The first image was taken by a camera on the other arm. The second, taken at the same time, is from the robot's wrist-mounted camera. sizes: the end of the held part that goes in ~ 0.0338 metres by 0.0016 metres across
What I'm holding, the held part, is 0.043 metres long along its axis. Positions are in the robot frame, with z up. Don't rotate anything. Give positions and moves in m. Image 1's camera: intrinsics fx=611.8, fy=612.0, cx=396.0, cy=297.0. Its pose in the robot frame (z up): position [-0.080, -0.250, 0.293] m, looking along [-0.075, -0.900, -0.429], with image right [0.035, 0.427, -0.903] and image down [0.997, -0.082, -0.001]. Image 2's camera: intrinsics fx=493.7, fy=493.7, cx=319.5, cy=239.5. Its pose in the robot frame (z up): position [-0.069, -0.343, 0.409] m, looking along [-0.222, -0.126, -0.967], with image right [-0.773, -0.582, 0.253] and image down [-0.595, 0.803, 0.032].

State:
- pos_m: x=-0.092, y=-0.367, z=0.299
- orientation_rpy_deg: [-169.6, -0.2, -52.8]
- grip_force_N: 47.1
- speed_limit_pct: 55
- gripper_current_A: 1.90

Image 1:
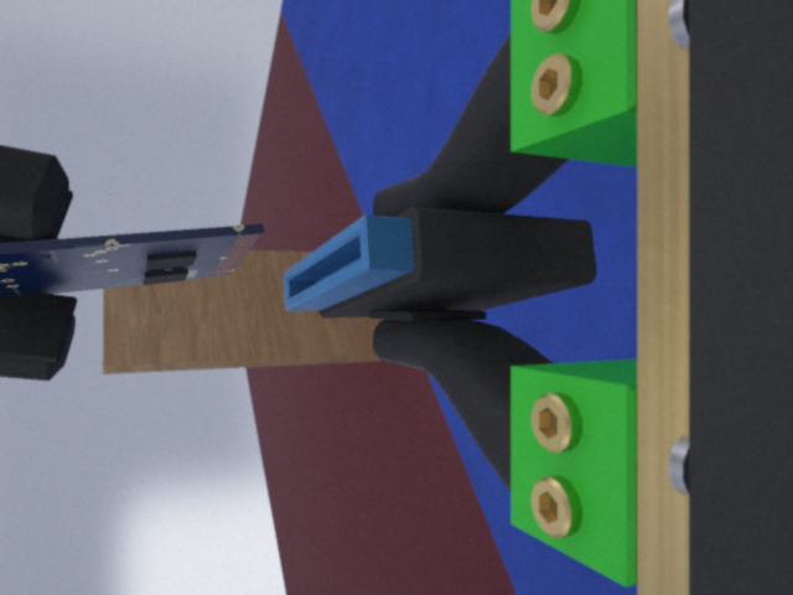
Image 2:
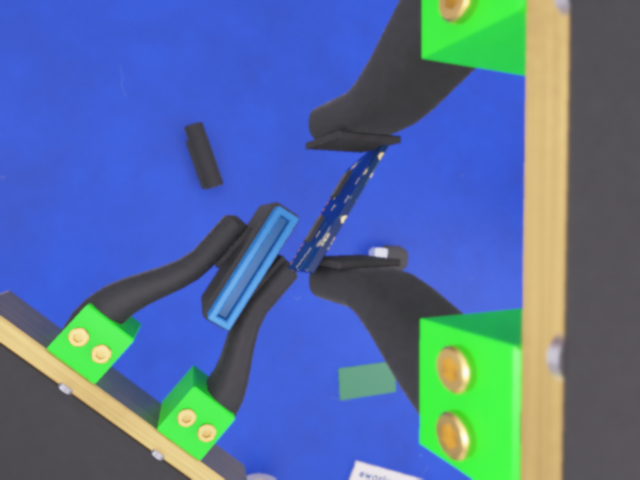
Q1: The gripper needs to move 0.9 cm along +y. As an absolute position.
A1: x=-0.092, y=-0.358, z=0.299
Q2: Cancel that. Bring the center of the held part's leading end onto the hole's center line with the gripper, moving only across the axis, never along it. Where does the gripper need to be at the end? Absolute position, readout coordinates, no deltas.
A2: x=-0.086, y=-0.344, z=0.299
